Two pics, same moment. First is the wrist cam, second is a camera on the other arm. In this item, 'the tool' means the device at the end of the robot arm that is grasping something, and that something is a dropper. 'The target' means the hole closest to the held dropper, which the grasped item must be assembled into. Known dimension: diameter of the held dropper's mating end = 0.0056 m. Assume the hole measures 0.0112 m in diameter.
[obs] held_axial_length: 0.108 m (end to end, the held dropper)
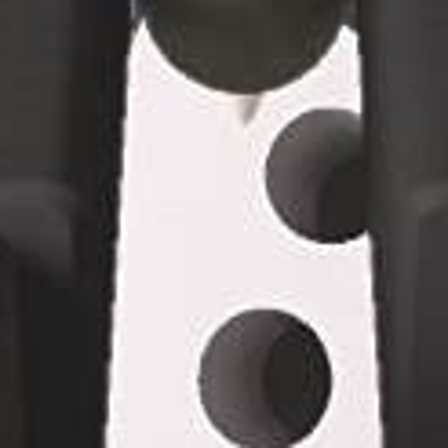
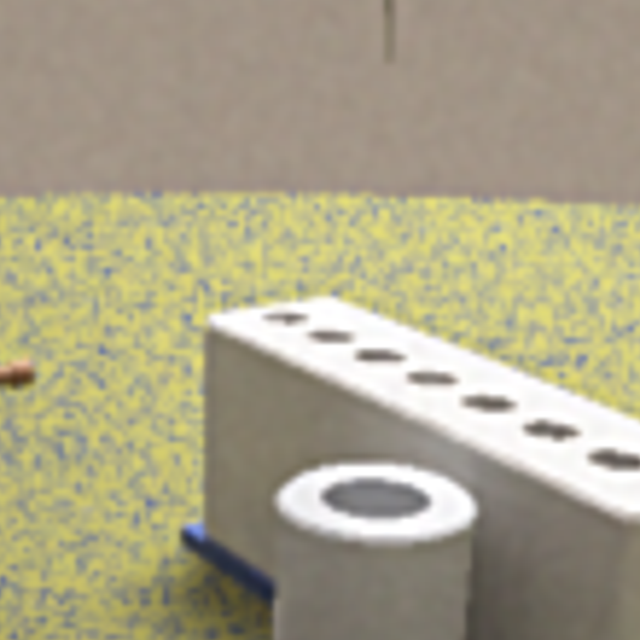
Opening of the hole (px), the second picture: (379,356)
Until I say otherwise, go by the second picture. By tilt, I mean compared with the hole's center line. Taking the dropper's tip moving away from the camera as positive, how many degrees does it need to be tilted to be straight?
-6°
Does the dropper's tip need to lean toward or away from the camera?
It needs to lean toward the camera.
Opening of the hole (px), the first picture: (330,175)
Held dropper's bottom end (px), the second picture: (390,63)
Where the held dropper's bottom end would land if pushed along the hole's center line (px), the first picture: (331,186)
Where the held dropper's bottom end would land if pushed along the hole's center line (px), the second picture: (375,355)
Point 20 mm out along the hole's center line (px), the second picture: (384,261)
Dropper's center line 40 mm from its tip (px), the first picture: (244,15)
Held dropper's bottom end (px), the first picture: (244,116)
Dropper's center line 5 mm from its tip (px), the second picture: (390,38)
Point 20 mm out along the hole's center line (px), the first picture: (307,155)
